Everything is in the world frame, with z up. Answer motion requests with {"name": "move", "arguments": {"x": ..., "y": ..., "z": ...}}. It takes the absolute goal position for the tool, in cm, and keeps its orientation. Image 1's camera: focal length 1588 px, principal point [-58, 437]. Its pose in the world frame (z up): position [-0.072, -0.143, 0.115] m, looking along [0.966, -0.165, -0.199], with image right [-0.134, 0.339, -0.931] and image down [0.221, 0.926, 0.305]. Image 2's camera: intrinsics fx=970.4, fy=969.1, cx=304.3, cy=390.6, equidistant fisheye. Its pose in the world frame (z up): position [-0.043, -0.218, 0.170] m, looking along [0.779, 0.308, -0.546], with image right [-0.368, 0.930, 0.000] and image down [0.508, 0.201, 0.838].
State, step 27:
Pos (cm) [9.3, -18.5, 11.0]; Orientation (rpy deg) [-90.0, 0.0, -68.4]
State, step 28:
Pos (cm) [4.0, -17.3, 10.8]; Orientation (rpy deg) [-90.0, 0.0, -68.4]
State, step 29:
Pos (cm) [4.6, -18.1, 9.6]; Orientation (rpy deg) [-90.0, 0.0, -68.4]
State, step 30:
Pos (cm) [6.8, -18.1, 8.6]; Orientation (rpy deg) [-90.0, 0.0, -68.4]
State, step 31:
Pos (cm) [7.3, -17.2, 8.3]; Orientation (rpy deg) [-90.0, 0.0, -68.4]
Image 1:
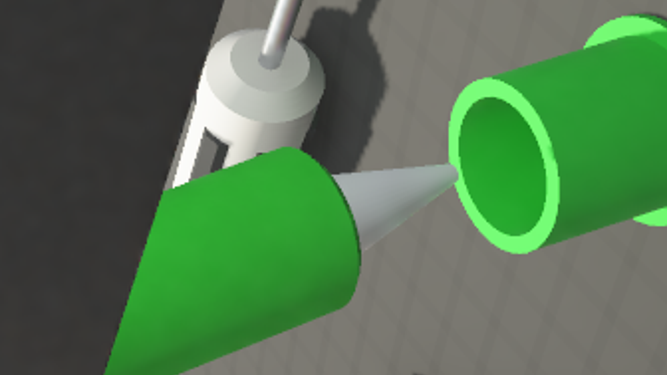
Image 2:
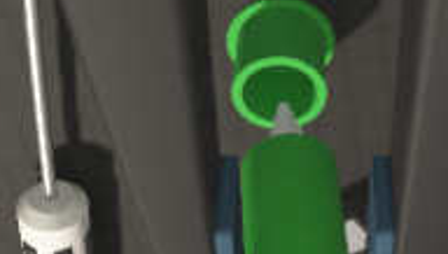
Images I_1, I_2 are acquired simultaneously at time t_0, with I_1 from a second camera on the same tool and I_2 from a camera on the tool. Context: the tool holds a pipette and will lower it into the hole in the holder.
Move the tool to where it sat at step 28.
{"name": "move", "arguments": {"x": 4.0, "y": -17.3, "z": 10.8}}
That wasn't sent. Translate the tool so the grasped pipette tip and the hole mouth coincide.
{"name": "move", "arguments": {"x": 7.6, "y": -17.2, "z": 7.6}}
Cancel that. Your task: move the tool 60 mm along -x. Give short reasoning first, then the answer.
Now at [7.3, -17.2, 8.3]
Move by [-6.0, 0.0, 0.0]
x: 7.3 - 6.0 = 1.3
y: -17.2 + 0.0 = -17.2
z: 8.3 + 0.0 = 8.3
Final answer: {"name": "move", "arguments": {"x": 1.3, "y": -17.2, "z": 8.3}}
